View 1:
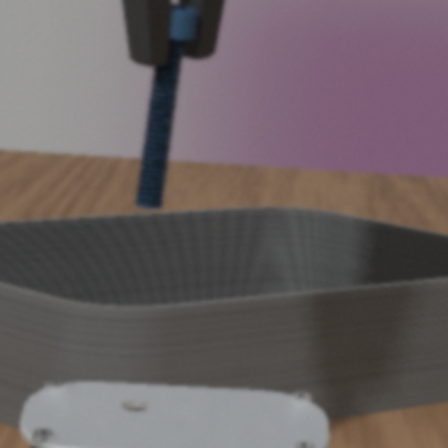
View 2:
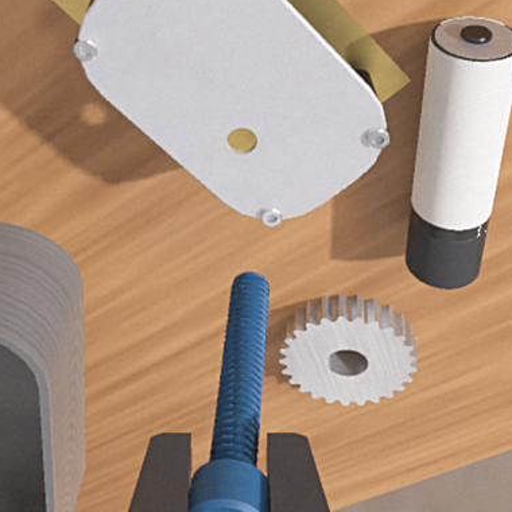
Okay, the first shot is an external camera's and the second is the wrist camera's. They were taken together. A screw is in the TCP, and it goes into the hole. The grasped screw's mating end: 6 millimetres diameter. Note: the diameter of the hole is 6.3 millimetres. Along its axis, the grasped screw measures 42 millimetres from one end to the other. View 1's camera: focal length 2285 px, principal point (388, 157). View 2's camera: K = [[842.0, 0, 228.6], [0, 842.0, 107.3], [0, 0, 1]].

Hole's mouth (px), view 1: (136, 405)
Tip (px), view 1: (148, 205)
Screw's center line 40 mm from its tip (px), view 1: (174, 15)
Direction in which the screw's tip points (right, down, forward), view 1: [-0.15, 0.97, 0.20]
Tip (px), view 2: (250, 285)
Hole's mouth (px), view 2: (241, 141)
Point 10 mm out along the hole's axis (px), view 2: (242, 168)
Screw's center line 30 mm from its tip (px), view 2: (234, 443)
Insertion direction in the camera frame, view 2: [0.00, -0.49, 0.87]
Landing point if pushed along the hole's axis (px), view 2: (244, 136)
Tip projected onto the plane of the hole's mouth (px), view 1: (137, 407)

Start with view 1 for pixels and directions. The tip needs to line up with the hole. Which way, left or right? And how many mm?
0 mm

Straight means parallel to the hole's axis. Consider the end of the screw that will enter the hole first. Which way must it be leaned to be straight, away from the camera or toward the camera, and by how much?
Away from the camera, 2.6°

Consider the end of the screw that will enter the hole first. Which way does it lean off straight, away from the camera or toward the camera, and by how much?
Toward the camera, 2.6°

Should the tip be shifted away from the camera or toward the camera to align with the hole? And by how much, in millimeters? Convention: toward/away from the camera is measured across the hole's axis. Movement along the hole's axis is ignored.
Away, 1 mm

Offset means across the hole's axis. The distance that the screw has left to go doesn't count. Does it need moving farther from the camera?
Yes.
